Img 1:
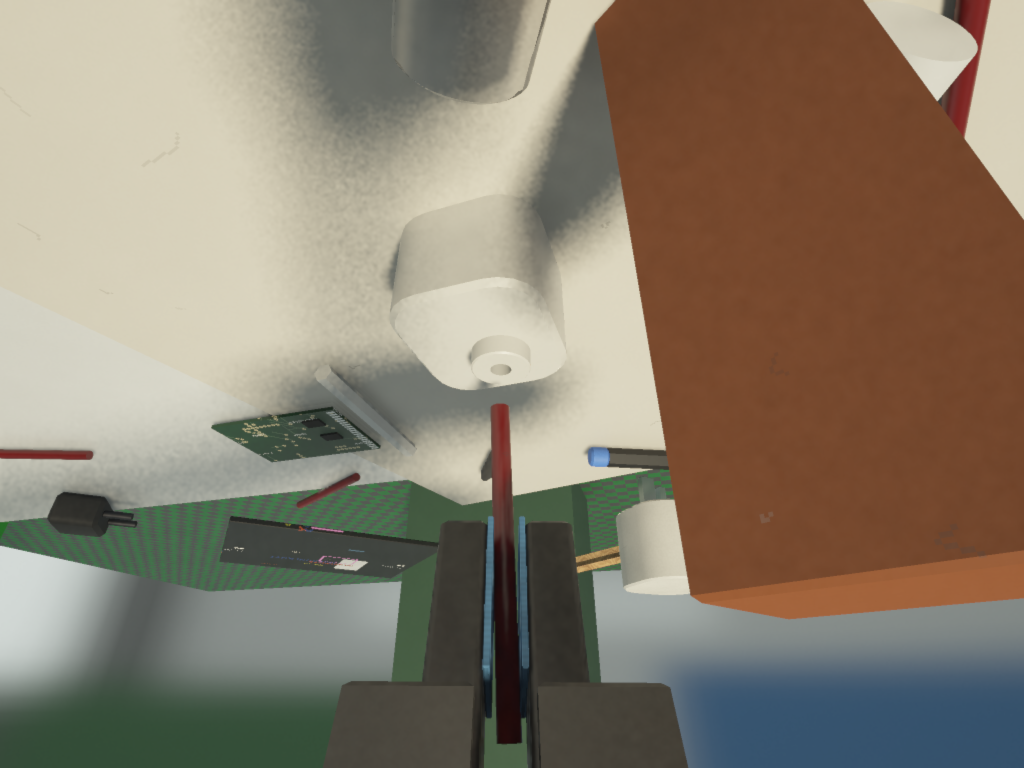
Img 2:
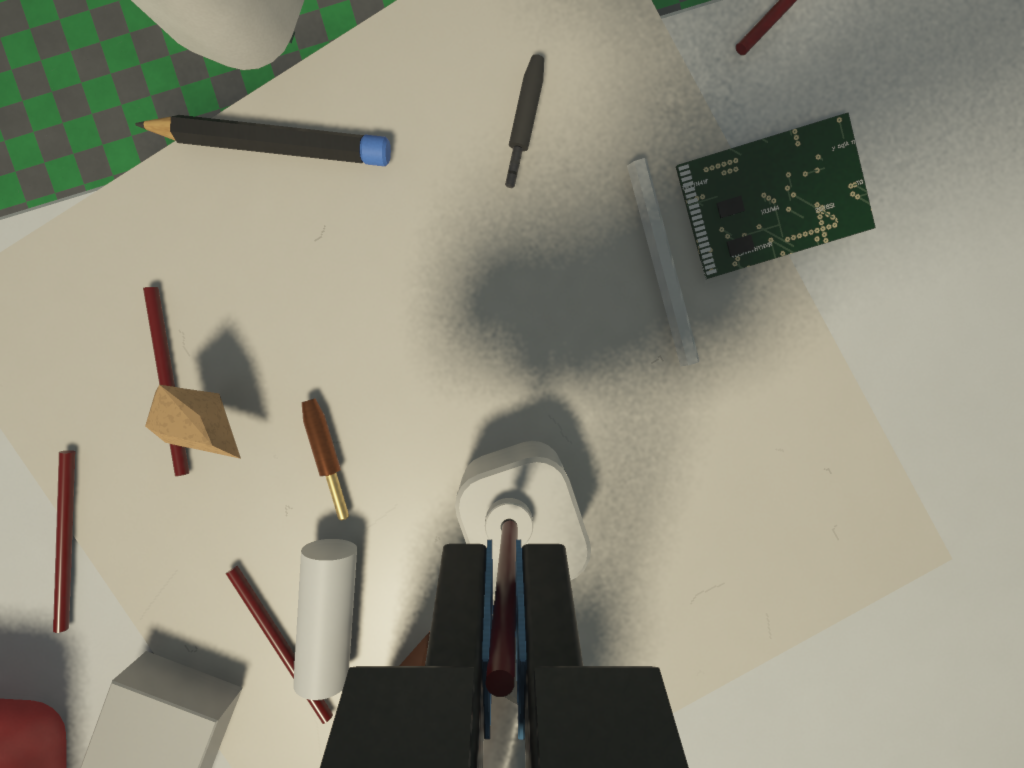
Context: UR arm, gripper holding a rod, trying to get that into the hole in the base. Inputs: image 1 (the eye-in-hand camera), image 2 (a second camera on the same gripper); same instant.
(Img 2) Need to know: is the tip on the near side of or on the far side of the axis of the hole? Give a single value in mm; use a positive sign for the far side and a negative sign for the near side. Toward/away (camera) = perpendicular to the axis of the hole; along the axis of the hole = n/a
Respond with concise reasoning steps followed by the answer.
Img 2: tip at (509, 528), hole at (509, 526)
Img 1: tip at (499, 407), hole at (500, 369)
Let g be the gap along the axis, d the offset away from img 2's camera, and s the offset to the right in img 2
s ≈ 0.2 mm
In img 2 it looks 0.4 mm out along the axis: 0.34 g + 0.94 d = 0.4
In img 1 it looks 9.5 mm out along the axis: 0.84 g - 0.54 d + 0.02 s = 9.5
Solving: g = 9.4 mm, d = -3.0 mm
Answer: -3.0

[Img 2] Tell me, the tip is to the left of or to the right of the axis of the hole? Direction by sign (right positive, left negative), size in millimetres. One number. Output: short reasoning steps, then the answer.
Tip at (509, 528), hole at (509, 526)
Gap along the axis ≈ 9.4 mm
Pushed straight in, it lands at (509, 517)
Its miss has a component of 0.8 px right
Scale that way ≈ 3.2 px/mm
Offset = 0.8 / 3.2 = 0.2 mm
Answer: +0.2

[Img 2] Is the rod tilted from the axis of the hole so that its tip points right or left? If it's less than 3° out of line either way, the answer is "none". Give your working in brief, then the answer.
Tip at (509, 528)
50 mm back along its center line: (504, 620)
If it were straight, that would be at (512, 619)
The difference has a component of 8.6 px left
At about 5.03 px/mm, that's 8.6 / 5.03 = 1.7 mm
Its back end leans asin(1.7 / 50) = 2° that way, so its tip points right
Answer: none

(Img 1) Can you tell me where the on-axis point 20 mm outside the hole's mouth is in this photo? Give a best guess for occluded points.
(500, 441)

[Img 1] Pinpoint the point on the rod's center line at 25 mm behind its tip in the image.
(502, 505)

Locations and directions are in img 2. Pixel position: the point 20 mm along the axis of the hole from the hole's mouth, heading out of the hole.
(509, 552)

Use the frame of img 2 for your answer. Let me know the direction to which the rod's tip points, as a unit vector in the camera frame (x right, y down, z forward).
[0.03, -0.09, 1.00]

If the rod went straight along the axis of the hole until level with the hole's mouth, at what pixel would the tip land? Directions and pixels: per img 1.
(500, 375)

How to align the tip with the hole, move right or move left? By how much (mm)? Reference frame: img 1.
right, 0.1 mm
